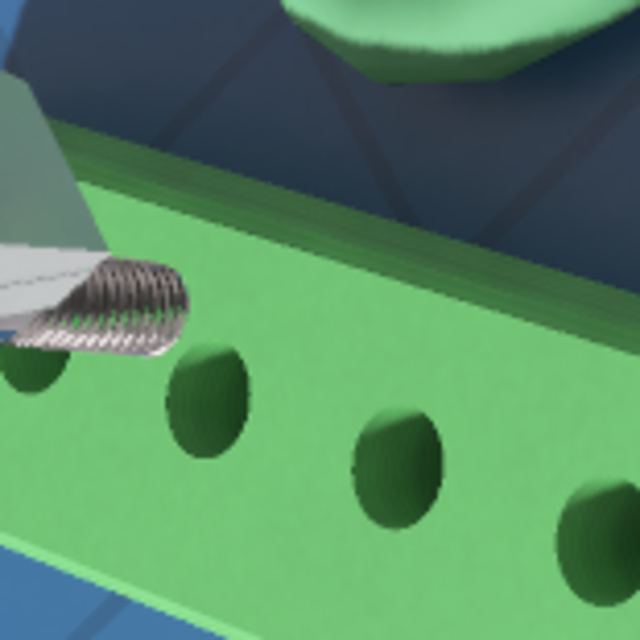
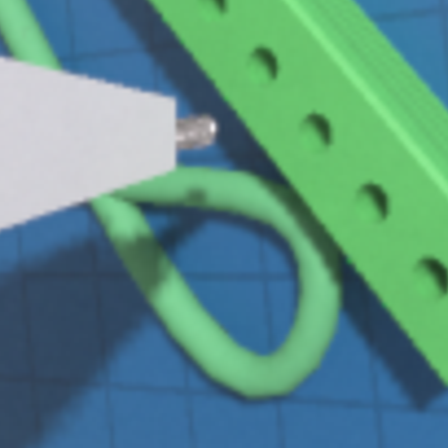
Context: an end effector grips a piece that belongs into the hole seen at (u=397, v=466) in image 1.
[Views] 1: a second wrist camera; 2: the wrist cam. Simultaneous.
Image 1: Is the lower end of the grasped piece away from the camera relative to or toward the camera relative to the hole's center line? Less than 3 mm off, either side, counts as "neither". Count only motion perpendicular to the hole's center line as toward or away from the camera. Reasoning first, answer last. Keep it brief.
Image 1: tip at [156, 309], hole at [397, 466]
Image 2: tip at [205, 130], hole at [262, 66]
Let g be the gap along the axis, d the offset away from image 1's camera, and s the offset downward in image 1
s ≈ -6.1 mm
In image 1 it looks 10.2 mm out along the axis: 0.68 g + 0.73 d + 0.02 s = 10.2
In image 2 it looks 7.8 mm out along the axis: 0.65 g - 0.59 d - 0.48 s = 7.8
Solving: g = 11.0 mm, d = 3.9 mm
Answer: Away
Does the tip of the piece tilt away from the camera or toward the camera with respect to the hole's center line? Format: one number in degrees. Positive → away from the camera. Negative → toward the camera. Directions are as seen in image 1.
4
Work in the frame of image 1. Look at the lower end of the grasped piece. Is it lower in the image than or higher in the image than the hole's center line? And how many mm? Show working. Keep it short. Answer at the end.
Tip at [156, 309], hole at [397, 466]
Gap along the axis ≈ 11.0 mm
Pushed straight in, it lands at [343, 323]
Its miss has a component of 140.1 px up in the image
Scale that way ≈ 23.12 px/mm
Offset = 140.1 / 23.12 = 6.1 mm
Answer: 6.1 mm higher
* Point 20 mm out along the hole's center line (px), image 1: [37, 457]
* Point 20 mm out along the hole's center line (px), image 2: [151, 79]
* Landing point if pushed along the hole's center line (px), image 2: [263, 120]
